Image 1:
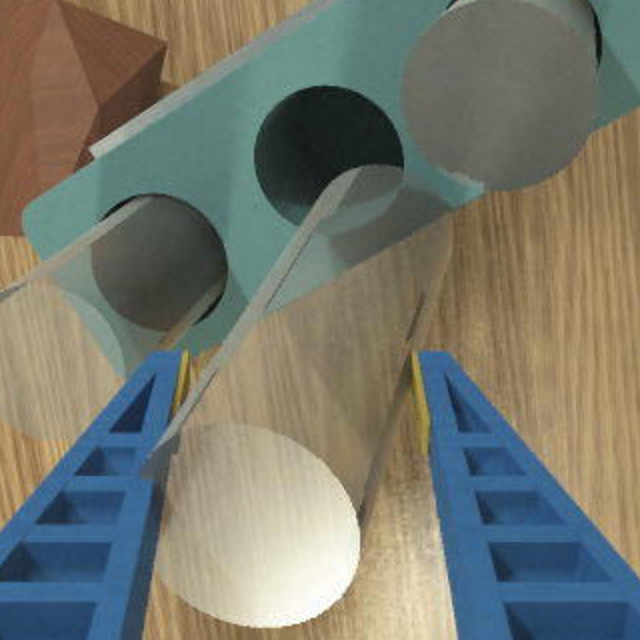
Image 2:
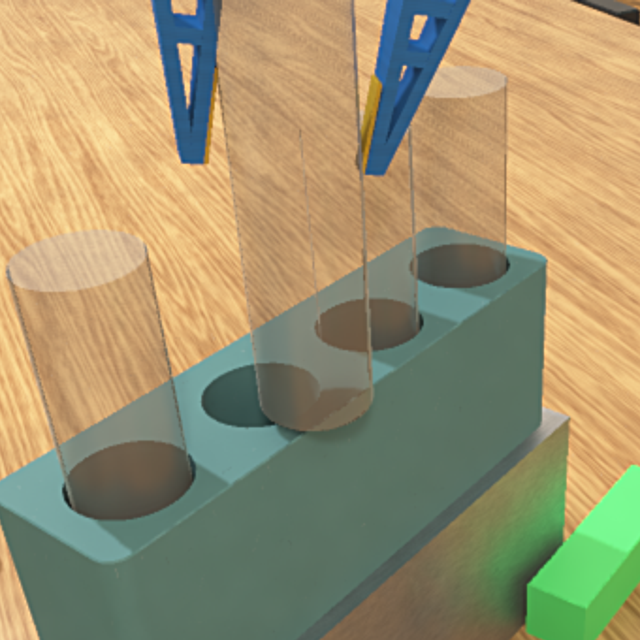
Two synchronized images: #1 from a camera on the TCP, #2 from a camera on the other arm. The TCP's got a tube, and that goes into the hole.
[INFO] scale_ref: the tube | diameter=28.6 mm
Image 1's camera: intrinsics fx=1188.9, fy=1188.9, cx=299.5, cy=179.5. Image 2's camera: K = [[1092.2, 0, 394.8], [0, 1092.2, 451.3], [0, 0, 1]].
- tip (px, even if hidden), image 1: (382, 231)
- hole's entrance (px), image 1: (327, 161)
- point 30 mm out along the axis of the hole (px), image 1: (293, 198)
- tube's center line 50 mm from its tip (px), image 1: (331, 339)
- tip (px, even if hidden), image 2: (316, 398)
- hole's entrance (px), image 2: (260, 393)
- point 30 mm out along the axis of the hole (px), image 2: (246, 290)
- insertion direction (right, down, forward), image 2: [0.05, 0.81, 0.58]
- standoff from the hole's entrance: 3 mm
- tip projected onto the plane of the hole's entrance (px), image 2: (318, 409)
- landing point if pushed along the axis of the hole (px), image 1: (385, 226)
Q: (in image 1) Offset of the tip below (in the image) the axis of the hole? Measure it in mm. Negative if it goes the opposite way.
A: 13
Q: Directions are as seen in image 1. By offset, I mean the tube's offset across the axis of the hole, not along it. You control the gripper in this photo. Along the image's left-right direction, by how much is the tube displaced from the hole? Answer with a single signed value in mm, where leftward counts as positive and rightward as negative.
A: -12 mm
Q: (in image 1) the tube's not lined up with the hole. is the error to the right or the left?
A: to the right
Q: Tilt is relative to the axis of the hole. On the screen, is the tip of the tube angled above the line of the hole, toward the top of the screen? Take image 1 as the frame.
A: Yes
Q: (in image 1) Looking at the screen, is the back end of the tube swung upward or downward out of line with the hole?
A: downward
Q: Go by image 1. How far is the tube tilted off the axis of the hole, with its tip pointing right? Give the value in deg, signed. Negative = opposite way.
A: 0
